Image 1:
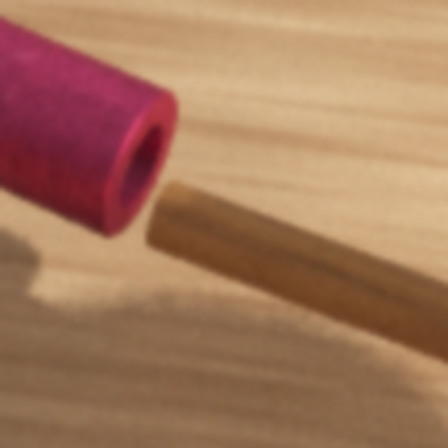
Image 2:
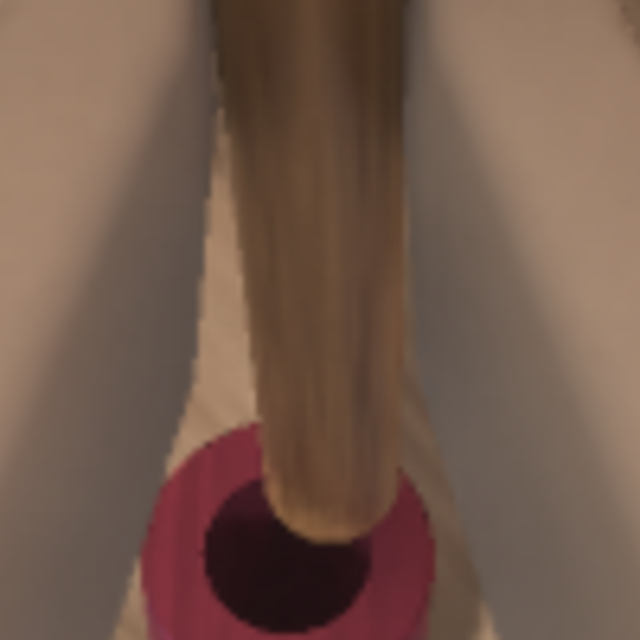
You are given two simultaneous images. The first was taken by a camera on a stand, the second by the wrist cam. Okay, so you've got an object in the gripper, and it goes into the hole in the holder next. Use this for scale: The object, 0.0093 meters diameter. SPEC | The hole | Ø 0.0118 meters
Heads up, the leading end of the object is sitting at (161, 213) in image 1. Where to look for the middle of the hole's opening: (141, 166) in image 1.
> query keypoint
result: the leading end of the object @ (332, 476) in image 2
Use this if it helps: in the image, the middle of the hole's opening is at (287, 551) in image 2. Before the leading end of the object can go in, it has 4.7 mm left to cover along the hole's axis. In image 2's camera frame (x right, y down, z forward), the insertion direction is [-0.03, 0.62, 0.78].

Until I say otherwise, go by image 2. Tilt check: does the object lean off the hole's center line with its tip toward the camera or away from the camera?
away
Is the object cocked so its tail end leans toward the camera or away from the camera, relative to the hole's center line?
toward
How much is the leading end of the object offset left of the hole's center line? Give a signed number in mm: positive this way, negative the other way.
-3.0
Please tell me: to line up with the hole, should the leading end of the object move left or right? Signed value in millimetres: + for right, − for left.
-3.0
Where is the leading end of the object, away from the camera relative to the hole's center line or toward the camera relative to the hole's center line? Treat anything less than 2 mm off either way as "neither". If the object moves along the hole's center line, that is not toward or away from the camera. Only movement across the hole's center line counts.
away
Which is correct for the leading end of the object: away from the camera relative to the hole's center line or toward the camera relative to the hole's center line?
away
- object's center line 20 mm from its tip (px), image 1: (306, 269)
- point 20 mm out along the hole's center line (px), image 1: (282, 229)
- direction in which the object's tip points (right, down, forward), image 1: [-0.88, -0.34, 0.33]
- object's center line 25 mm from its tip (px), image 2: (324, 317)
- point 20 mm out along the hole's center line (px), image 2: (286, 421)
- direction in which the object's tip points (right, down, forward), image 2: [0.00, 0.58, 0.82]
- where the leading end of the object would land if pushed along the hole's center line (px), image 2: (331, 505)
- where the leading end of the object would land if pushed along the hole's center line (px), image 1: (129, 199)
